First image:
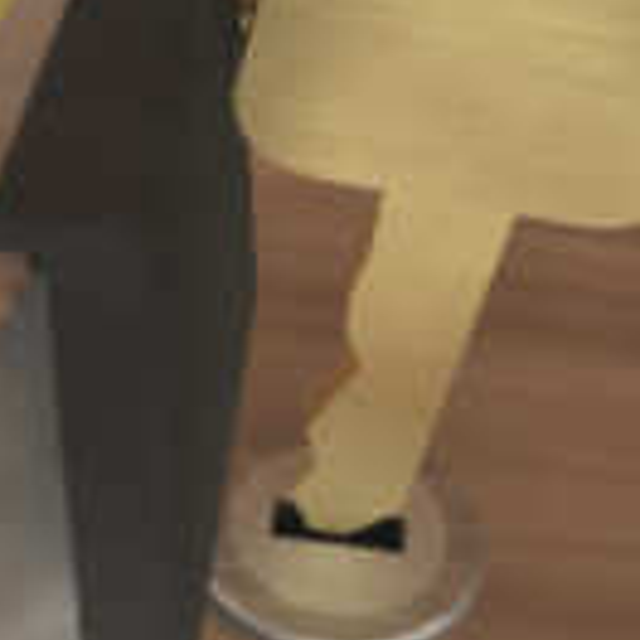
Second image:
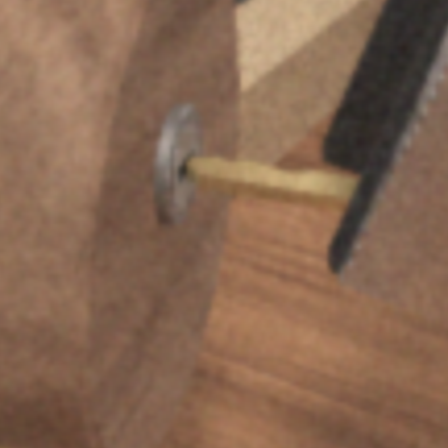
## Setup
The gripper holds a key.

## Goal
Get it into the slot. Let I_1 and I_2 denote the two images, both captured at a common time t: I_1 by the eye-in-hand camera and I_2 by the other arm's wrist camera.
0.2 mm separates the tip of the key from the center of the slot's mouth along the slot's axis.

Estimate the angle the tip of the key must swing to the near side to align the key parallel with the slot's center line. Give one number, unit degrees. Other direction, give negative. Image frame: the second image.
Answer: 3

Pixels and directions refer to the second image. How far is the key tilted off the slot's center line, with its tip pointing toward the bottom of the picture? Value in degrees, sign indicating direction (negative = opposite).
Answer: -1

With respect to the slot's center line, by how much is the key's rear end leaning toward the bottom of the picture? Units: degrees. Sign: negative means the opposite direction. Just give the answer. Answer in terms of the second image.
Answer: 1

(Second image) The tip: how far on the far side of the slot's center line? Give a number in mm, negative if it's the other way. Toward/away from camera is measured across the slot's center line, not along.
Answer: 0.9
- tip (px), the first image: (329, 515)
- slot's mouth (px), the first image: (339, 527)
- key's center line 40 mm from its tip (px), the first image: (494, 58)
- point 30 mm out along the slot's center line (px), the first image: (431, 193)
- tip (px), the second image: (188, 168)
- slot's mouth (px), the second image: (185, 166)
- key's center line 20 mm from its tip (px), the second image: (315, 188)
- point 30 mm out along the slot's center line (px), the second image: (382, 193)
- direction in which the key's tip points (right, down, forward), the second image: [-0.91, -0.14, 0.39]
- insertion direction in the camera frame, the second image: [-0.93, -0.13, 0.34]
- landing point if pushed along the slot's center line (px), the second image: (187, 168)
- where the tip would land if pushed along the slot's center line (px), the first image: (329, 517)

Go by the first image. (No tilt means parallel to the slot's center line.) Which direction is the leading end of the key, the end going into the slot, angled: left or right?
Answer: left

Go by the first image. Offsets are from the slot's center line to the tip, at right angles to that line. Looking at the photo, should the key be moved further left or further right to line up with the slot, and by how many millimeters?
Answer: Further right, 0.8 mm
